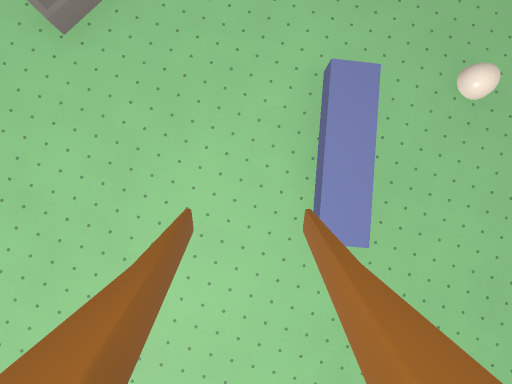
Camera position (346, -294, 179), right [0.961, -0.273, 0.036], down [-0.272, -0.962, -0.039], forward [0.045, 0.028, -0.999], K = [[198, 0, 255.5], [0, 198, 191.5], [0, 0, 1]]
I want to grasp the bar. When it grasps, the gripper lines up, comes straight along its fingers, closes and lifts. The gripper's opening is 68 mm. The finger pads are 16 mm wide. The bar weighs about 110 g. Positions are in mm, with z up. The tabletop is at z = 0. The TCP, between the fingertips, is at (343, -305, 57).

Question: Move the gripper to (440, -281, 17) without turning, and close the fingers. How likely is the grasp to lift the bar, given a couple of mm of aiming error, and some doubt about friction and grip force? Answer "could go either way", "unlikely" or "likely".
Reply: could go either way

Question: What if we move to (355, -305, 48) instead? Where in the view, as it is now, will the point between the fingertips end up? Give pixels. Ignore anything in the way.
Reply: (266, 213)

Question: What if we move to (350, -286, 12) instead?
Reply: (250, 190)

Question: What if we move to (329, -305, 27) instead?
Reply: (231, 220)

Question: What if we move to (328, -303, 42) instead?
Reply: (226, 219)

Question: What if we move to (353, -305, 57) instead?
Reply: (264, 214)

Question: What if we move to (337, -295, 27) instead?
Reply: (237, 204)
